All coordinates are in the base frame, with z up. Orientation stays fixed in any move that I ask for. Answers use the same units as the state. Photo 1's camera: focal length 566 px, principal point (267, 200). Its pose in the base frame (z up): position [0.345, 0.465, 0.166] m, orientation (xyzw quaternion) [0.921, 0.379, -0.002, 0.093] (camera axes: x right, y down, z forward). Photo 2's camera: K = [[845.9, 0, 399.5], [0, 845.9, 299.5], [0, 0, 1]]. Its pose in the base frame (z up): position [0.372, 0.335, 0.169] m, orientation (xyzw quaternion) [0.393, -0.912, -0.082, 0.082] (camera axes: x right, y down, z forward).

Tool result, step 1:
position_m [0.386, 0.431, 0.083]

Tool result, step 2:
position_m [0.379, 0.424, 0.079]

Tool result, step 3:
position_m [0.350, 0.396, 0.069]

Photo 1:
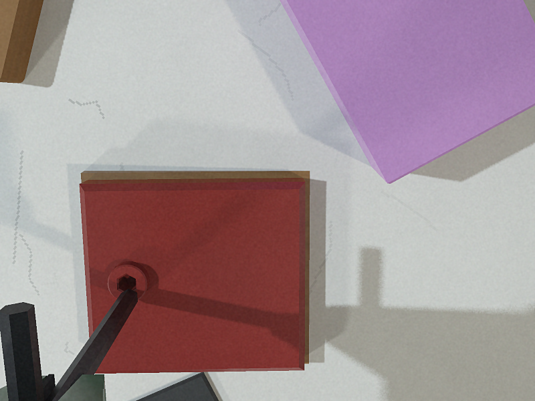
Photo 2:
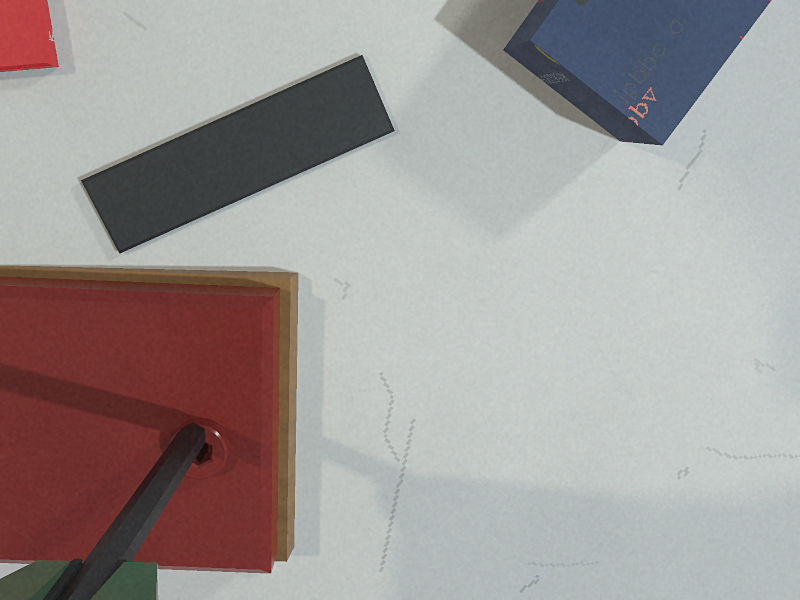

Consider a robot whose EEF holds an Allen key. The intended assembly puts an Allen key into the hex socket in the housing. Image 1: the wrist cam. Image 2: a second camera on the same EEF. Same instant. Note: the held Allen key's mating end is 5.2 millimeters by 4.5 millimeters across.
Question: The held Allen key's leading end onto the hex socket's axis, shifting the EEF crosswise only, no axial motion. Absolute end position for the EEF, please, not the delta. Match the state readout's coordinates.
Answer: [0.347, 0.398, 0.069]
